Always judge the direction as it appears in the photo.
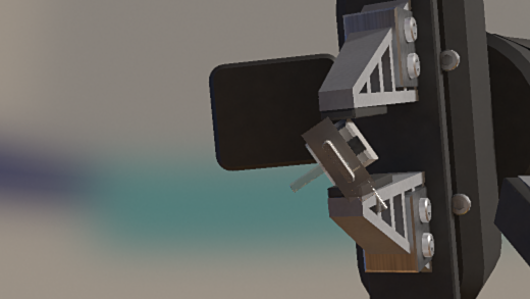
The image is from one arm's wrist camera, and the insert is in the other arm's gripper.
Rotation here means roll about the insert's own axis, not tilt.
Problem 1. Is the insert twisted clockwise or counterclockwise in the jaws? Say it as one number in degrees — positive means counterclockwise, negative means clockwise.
30
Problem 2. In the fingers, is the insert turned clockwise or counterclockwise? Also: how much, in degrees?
counterclockwise, 30°
